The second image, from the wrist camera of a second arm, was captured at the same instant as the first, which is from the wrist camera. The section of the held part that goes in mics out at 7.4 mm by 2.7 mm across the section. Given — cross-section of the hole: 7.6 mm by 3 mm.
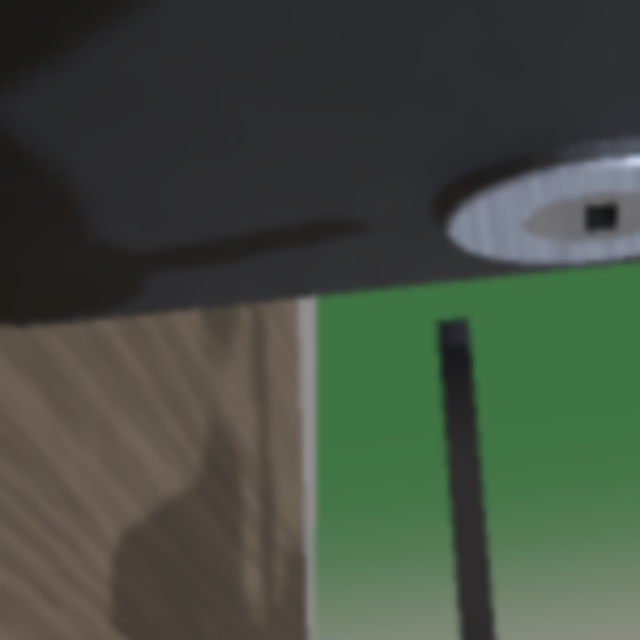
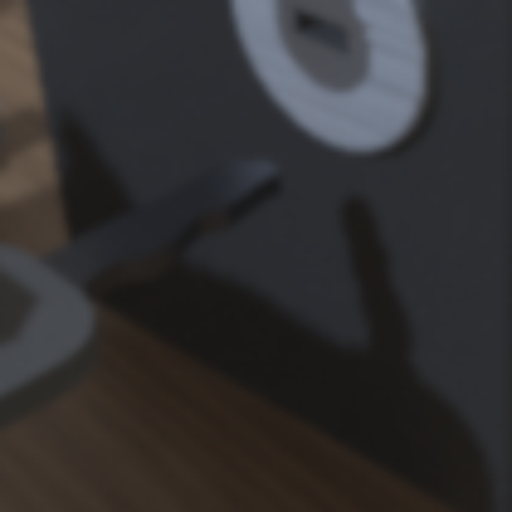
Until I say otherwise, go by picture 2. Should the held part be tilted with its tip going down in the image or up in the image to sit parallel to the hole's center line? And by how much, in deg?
2 degrees up
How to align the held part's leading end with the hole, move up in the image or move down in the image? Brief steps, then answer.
Tip at (274, 176), hole at (322, 31)
Gap along the axis ≈ 7.9 mm
Pushed straight in, it lands at (327, 144)
Its miss has a component of 101.8 px down in the image
Scale that way ≈ 9.85 px/mm
Offset = 101.8 / 9.85 = 10.3 mm
=> up
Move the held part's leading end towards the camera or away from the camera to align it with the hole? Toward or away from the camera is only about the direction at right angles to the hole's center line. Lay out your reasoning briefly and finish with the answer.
Picture 2: tip at (274, 176), hole at (322, 31)
Picture 1: tip at (452, 323), hole at (600, 217)
Let g be the gap along the axis, d the offset away from picture 2's camera, and s the offset downward in picture 2
s ≈ 10.3 mm
In picture 2 it looks 11.2 mm out along the axis: 0.78 g + 0.62 d - 0.02 s = 11.2
In picture 1 it looks 7.3 mm out along the axis: 0.95 g - 0.25 d + 0.18 s = 7.3
Solving: g = 7.9 mm, d = 8.4 mm
=> towards
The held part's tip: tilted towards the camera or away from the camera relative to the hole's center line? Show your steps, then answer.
If it were straight, the held part would be seen about 55° from end-on
It's seen about 58° from end-on
Its back end leans 58 - 55 = 3° away from the camera, so its tip points towards the camera
=> towards
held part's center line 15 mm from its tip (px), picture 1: (467, 503)
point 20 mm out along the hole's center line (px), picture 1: (628, 450)
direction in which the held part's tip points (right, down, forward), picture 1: [-0.11, -0.88, 0.45]
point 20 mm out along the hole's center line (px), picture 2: (172, 109)
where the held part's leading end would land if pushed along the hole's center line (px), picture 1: (445, 232)
